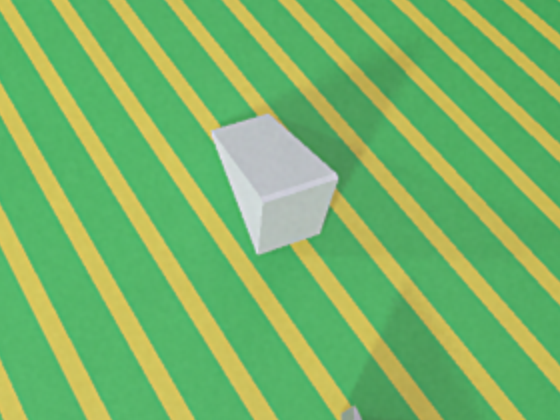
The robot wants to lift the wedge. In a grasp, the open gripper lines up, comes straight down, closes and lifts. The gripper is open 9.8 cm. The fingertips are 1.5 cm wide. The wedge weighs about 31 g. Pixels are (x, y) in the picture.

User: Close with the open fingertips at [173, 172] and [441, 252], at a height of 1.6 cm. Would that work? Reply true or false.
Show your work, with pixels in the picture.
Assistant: Way in: clear.
The fingers overlap it by 3.0 cm from their tips.
Width at the pads: 3.4 cm
Once gripped, the pads press on it about 10° from head-on.
Weight: about 31 g
Center of mass: [272, 181], 1.1 cm horizontally from the middle of where it's gripped
The pads can hold that.
Answer: true
